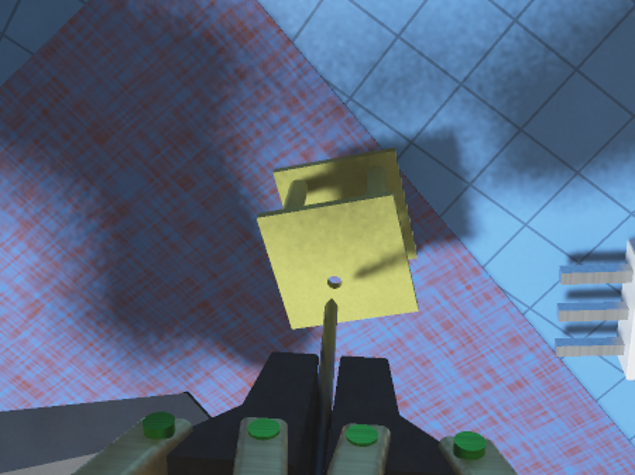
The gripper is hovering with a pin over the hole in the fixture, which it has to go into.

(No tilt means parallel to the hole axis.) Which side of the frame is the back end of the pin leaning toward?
Right
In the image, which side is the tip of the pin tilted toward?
Left
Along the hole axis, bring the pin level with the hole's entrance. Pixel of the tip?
[334, 282]
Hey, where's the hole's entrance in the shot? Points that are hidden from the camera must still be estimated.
[334, 282]
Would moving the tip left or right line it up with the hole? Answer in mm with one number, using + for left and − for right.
-0.1
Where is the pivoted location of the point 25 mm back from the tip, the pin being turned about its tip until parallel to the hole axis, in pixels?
[321, 369]
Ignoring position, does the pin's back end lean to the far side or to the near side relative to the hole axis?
Near side
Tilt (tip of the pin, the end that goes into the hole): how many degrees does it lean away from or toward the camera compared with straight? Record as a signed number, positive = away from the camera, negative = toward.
11°
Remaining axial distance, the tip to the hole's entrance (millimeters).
6.9 mm
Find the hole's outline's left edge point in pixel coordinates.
[327, 281]
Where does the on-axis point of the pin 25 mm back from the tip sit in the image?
[328, 351]
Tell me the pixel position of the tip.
[331, 299]
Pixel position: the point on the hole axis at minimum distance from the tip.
[332, 298]
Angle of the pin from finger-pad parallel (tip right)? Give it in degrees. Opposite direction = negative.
-3
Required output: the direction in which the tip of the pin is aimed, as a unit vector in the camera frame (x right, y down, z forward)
[0.01, -0.32, 0.95]
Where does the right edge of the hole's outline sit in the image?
[342, 283]
